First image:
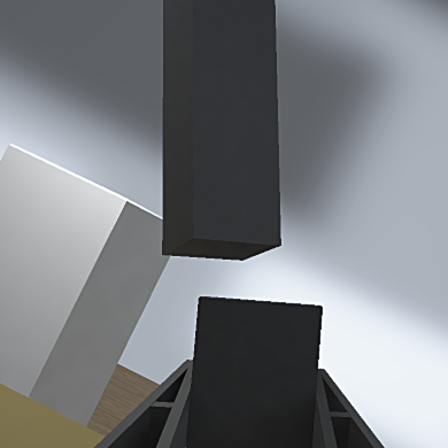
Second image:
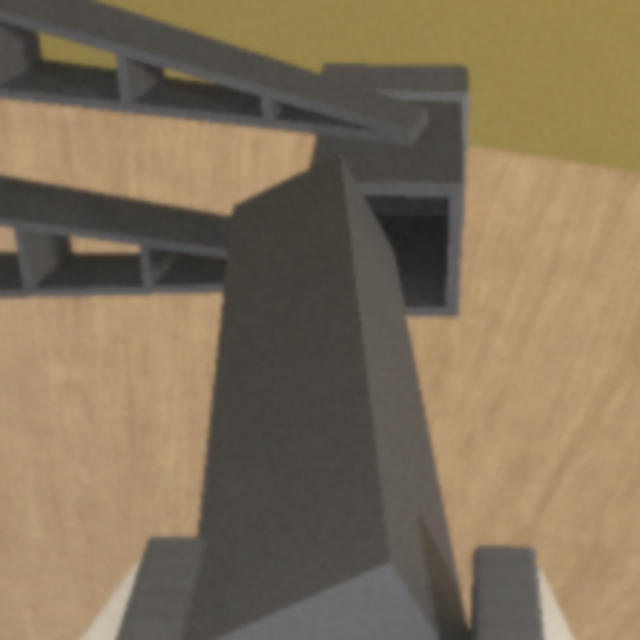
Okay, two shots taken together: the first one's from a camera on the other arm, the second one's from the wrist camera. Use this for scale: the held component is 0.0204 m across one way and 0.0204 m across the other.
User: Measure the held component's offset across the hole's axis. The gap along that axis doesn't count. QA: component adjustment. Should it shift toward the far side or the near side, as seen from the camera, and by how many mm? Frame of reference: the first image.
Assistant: Far side, 11.3 mm

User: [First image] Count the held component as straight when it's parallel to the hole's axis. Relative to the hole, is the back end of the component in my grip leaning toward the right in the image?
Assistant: No

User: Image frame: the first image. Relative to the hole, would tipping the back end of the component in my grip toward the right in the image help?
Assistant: Yes

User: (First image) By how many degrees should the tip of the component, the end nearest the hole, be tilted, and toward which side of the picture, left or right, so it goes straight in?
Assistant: 6° to the left

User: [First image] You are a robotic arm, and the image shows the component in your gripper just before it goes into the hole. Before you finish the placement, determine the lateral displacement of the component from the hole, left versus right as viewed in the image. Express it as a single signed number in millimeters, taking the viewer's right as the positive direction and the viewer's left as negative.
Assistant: -10.6 mm

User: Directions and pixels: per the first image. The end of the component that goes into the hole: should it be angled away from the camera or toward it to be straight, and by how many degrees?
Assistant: Away from the camera, 7°

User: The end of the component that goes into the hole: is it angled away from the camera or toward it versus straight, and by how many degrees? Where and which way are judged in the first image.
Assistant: Toward the camera, 7°

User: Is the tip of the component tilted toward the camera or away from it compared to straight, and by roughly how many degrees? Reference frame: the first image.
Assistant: Toward the camera, 7°
